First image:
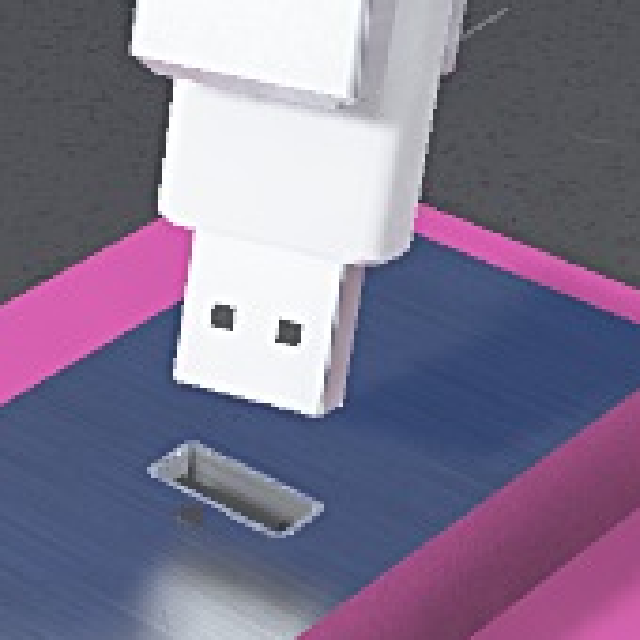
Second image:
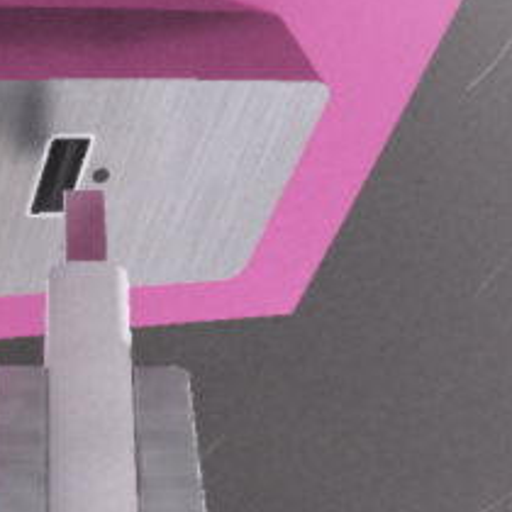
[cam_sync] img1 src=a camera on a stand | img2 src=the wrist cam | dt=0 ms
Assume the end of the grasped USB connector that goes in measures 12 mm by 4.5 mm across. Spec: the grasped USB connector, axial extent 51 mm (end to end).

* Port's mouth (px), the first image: [234, 488]
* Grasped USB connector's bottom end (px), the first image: [256, 393]
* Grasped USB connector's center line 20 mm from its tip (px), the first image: [298, 125]
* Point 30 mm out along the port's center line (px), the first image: [259, 132]
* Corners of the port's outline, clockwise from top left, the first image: [151, 470], [192, 445], [319, 507], [278, 534]
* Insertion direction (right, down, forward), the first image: [0.01, 0.79, 0.61]
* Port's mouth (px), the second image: [59, 176]
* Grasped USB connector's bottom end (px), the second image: [81, 223]
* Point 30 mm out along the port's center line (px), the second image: [144, 375]
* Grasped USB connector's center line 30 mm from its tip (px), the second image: [87, 455]
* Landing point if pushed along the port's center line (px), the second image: [58, 169]
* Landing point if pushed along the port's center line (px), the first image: [249, 492]
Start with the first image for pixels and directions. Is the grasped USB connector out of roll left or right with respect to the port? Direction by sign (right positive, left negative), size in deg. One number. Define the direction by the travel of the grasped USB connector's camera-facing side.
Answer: 12.6
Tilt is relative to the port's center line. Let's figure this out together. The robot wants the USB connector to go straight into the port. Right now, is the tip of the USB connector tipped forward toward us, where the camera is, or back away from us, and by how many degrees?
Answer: Forward toward us, 16.2 degrees.
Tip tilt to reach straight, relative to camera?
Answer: 16.2° away from the camera.
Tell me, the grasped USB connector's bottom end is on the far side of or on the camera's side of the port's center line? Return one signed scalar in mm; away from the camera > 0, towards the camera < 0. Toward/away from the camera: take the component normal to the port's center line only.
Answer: -0.3
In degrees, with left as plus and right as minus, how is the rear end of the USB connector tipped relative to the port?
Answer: -4.5°
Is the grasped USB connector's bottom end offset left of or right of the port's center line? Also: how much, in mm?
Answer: Right, 1.2 mm
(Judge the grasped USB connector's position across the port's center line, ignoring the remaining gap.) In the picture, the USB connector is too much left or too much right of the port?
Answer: Too much right
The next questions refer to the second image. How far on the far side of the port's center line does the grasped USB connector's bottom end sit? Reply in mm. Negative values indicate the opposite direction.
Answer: -1.2
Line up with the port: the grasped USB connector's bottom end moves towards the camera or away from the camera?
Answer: Away
